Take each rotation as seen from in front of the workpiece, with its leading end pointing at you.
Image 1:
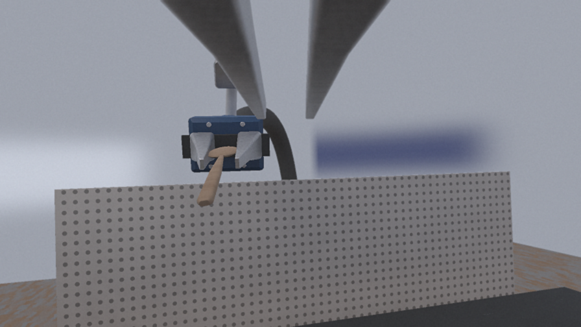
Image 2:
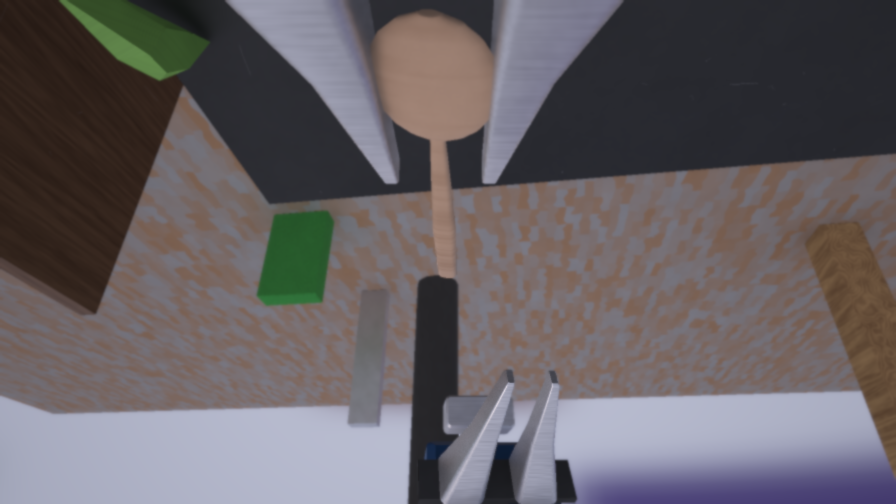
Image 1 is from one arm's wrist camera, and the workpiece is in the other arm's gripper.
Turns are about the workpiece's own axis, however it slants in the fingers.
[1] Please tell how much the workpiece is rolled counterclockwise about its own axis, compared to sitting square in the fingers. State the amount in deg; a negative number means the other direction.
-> 6
